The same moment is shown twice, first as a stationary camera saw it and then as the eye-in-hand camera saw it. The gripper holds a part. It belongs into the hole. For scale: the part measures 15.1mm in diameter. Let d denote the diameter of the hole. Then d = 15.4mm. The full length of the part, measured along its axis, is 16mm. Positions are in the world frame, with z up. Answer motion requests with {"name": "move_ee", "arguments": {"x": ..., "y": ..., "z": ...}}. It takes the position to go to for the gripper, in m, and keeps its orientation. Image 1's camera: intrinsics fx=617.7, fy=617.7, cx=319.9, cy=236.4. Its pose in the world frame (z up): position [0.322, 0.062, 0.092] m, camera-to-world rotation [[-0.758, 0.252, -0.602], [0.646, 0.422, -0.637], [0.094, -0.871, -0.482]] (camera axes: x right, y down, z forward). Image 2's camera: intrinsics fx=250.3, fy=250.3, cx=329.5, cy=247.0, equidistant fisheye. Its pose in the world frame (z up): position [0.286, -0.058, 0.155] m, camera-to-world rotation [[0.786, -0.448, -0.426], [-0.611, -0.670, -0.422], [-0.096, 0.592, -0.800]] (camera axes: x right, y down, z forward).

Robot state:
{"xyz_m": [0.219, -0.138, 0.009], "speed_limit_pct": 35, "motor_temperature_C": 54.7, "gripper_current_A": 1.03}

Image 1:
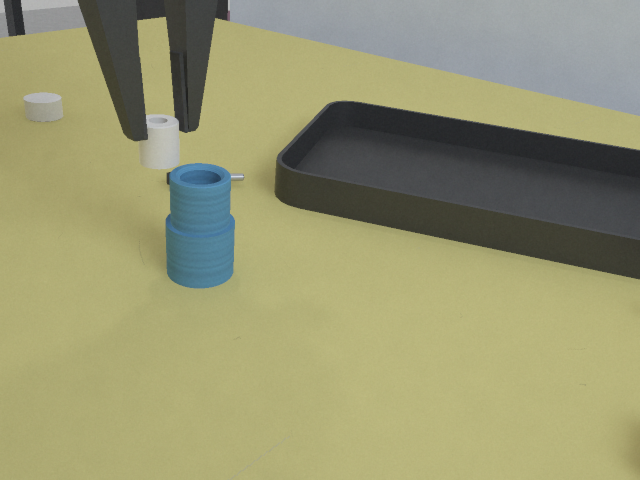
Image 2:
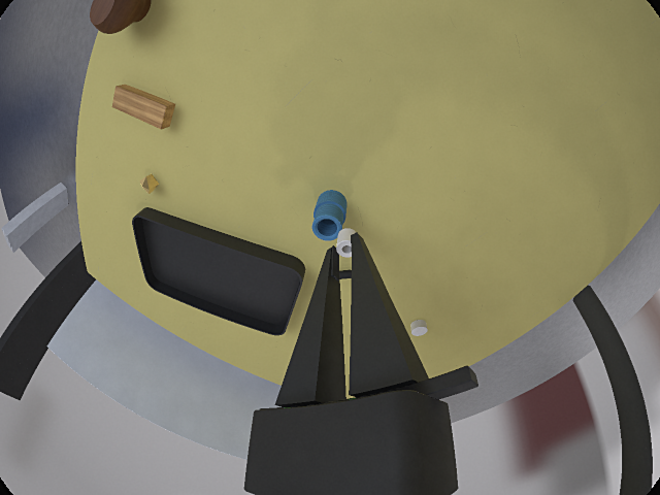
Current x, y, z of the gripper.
[0.219, -0.138, 0.009]

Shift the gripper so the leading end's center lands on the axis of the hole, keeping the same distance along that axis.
{"name": "move_ee", "arguments": {"x": 0.209, "y": -0.124, "z": 0.009}}

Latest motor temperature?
54.7 C
